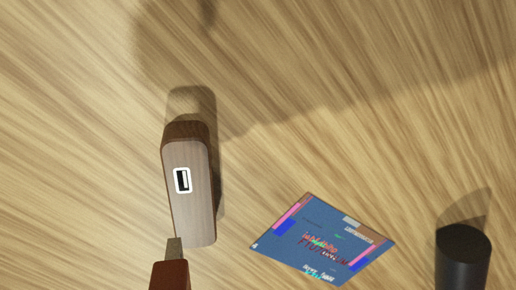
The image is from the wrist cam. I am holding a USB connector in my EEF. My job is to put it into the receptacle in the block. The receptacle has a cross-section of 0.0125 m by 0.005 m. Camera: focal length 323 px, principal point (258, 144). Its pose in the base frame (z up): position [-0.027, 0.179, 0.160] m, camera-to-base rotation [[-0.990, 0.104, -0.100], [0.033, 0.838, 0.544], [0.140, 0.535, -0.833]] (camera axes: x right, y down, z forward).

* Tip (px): (176, 251)
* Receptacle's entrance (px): (182, 180)
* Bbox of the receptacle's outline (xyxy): [175, 169, 189, 191]
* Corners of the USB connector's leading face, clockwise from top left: (167, 237), (181, 236), (184, 263), (171, 265)
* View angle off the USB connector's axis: 41.9°
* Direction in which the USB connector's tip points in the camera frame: [-0.15, -0.41, 0.90]
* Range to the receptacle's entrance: 15.2 cm
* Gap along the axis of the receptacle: 41.8 mm
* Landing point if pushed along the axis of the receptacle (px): (182, 176)
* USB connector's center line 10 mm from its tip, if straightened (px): (173, 276)
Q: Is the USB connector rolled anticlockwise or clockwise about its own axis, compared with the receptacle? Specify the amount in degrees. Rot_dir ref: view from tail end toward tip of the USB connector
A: 0.4° clockwise
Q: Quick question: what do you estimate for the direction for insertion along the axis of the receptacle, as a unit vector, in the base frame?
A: [0.00, 0.00, -1.00]
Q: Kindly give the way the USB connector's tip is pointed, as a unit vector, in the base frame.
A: [0.02, 0.14, -0.99]
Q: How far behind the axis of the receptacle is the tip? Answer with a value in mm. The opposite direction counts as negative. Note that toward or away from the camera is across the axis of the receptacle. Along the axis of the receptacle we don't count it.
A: -2.6
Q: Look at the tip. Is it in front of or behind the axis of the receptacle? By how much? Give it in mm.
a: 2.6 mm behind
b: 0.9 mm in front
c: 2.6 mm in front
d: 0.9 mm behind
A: c
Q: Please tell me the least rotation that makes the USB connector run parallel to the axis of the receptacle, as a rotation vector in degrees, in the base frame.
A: [-8, 1, 0]
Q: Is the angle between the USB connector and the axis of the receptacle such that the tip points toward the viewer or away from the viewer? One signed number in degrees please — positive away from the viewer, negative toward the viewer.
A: 8.4
